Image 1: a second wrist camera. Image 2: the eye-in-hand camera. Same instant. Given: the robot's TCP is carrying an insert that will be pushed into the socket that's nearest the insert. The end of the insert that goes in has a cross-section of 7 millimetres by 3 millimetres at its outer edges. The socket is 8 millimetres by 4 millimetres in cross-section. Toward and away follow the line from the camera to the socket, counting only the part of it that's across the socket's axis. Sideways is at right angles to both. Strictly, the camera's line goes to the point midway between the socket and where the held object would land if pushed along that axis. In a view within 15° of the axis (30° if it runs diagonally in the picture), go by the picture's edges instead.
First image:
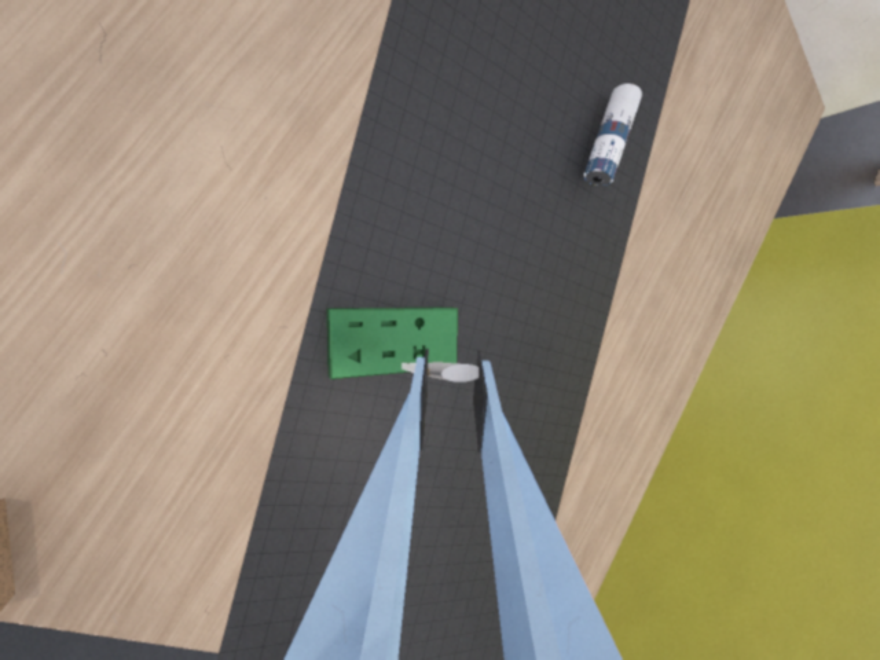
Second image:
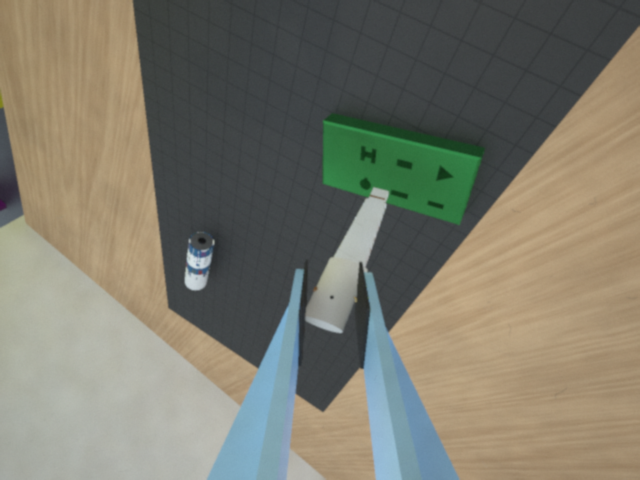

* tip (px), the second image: [380, 191]
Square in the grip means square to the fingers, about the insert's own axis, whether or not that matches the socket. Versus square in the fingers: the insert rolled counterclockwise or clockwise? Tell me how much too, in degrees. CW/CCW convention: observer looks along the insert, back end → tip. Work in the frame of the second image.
4 degrees counterclockwise
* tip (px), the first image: [408, 365]
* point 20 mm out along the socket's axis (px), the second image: [390, 184]
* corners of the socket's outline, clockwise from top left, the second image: [397, 158], [412, 162], [411, 169], [396, 165]
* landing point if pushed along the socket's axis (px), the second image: [402, 161]
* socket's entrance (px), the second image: [404, 164]
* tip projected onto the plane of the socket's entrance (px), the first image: [390, 356]
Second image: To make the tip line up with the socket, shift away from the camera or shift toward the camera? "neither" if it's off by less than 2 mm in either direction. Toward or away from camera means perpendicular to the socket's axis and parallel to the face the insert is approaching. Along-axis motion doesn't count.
neither
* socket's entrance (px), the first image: [388, 354]
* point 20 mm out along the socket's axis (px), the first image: [400, 360]
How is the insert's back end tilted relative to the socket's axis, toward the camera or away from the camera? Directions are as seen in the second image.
away
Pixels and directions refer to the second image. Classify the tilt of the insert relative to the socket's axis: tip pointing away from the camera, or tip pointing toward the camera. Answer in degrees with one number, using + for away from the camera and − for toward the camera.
-7
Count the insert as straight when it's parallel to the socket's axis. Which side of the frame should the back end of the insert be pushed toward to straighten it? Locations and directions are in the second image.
Left
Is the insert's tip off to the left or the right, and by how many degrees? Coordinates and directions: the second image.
The left, 8°
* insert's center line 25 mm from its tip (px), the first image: [422, 367]
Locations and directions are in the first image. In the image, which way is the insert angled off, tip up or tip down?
Tip down
